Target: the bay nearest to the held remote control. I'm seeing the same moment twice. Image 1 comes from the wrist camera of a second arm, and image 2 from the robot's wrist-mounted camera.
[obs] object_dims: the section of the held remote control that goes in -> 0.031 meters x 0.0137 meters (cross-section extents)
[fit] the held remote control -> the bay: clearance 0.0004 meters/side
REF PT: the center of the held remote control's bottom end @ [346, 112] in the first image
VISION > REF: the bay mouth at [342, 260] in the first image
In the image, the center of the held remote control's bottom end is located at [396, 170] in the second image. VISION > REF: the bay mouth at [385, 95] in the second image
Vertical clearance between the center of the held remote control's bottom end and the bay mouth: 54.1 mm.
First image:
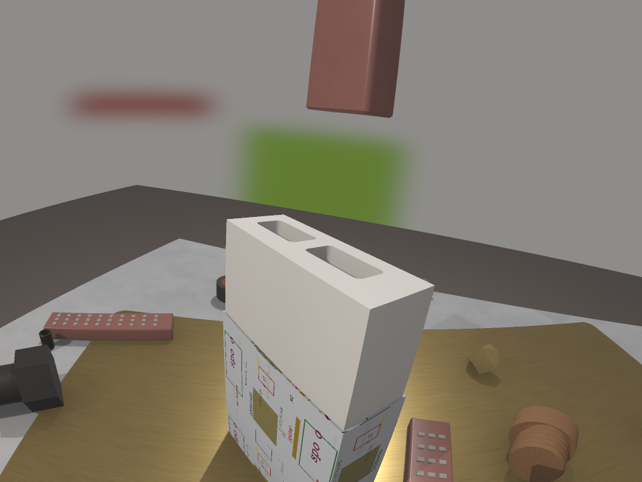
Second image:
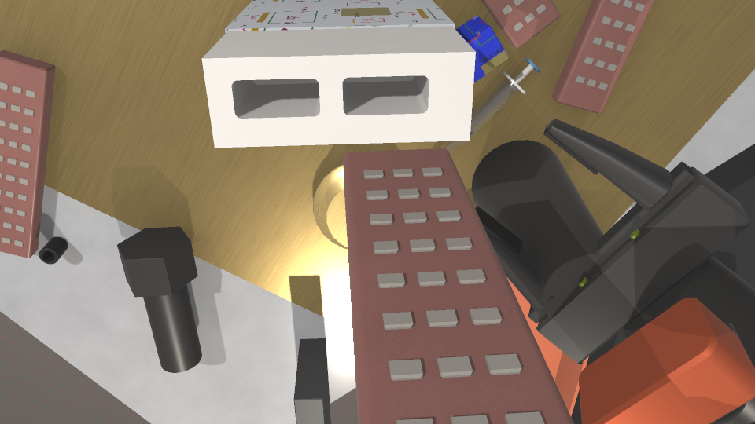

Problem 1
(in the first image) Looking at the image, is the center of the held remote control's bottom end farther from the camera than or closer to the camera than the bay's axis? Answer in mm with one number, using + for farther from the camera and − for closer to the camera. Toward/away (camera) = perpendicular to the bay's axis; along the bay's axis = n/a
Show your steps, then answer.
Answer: The first image: tip at [346, 112], bay at [342, 260]
The second image: tip at [396, 170], bay at [385, 95]
Let g be the gap along the axis, d the offset away from the first image's camera, and s the offset to the right in the first image
s ≈ -5.3 mm
In the first image it looks 49.0 mm out along the axis: 0.94 g + 0.35 d + 0.01 s = 49.0
In the second image it looks 21.8 mm out along the axis: 0.28 g - 0.79 d - 0.54 s = 21.8
Solving: g = 54.0 mm, d = -4.8 mm
Final answer: -4.8
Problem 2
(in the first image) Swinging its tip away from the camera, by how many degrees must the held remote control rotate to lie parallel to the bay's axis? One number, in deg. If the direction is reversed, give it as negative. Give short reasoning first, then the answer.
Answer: If it were straight, the held remote control would be seen about 94° from end-on
It's seen about 91° from end-on
Its tail end leans 94 - 91 = 3° closer to the camera, so its tip points farther from the camera
Final answer: -3
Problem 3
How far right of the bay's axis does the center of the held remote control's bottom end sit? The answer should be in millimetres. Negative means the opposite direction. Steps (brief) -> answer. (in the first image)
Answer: Tip at [346, 112], bay at [342, 260]
Gap along the axis ≈ 54.1 mm
Pushed straight in, it lands at [328, 262]
Its miss has a component of 14.2 px left
Scale that way ≈ 2.67 px/mm
Offset = 14.2 / 2.67 = 5.3 mm
Final answer: -5.3
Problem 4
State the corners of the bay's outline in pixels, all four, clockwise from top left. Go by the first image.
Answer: [303, 249], [330, 245], [386, 272], [358, 279]
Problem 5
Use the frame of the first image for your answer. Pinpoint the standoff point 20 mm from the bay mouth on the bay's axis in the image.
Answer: [349, 209]
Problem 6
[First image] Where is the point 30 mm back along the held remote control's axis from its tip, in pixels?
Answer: [356, 28]
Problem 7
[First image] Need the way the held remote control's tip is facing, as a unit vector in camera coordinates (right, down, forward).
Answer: [-0.10, 0.93, 0.34]
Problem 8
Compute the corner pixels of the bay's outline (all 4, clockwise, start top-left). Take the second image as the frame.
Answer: [342, 77], [429, 75], [427, 113], [343, 115]
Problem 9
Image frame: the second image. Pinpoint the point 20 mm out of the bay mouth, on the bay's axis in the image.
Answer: [389, 112]
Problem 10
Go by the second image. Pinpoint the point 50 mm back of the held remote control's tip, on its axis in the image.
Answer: [419, 265]
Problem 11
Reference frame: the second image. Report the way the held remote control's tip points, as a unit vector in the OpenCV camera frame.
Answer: [-0.06, -0.48, 0.87]
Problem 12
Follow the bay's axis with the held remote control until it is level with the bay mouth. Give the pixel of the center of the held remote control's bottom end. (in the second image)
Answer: [384, 114]
